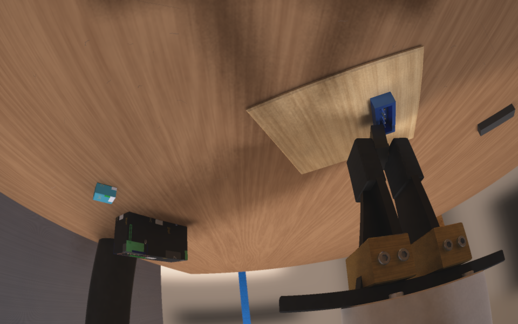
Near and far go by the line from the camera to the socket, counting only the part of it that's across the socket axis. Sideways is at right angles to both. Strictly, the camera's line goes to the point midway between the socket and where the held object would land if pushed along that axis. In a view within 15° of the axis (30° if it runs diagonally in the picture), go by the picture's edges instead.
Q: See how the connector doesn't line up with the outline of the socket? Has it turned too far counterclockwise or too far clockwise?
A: clockwise
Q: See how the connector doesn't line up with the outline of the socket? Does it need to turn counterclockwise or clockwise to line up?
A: counterclockwise
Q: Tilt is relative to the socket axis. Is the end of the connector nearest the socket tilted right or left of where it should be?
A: right
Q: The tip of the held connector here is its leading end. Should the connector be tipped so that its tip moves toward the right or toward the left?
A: Its tip should move toward the left.
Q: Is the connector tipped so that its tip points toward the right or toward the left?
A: Its tip points toward the right.
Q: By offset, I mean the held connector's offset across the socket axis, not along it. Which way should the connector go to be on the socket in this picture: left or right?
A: right
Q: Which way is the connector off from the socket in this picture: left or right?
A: left
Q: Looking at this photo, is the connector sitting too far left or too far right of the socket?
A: It's sitting too far left.
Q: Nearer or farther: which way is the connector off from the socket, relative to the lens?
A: Farther
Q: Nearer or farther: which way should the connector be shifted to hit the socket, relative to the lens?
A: Nearer
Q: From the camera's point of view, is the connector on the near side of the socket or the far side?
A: The far side.
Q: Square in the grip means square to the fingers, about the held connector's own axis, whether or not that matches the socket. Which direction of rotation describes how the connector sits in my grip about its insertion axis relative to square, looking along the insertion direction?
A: Counterclockwise
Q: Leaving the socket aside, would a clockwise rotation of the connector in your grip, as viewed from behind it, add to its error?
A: No
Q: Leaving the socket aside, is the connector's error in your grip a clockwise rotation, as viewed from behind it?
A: No
